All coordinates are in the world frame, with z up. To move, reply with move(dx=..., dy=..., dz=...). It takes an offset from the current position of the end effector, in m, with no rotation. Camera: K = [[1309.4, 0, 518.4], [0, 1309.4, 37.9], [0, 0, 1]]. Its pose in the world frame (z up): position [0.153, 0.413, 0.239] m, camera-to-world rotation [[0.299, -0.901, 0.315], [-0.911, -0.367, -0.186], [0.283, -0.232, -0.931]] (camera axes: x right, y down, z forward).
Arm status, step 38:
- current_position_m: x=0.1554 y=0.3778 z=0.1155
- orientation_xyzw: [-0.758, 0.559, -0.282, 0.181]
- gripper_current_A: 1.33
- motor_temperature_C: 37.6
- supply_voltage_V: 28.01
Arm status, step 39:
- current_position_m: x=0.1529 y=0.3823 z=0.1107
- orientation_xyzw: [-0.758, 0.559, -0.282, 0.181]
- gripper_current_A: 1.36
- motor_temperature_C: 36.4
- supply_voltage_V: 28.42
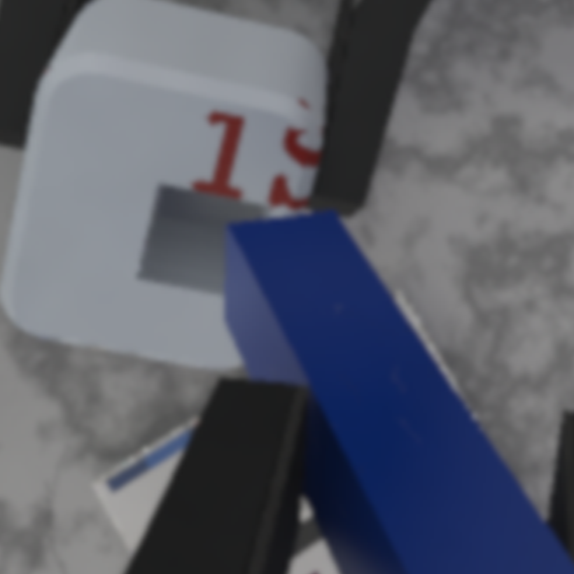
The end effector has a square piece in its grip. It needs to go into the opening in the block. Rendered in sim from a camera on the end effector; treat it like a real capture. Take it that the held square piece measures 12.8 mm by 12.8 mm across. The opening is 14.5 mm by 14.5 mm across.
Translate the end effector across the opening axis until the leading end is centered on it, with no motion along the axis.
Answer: move(dx=-0.0083, dy=0.0075, dz=-0.0057)
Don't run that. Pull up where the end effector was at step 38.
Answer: x=0.1554 y=0.3778 z=0.1155
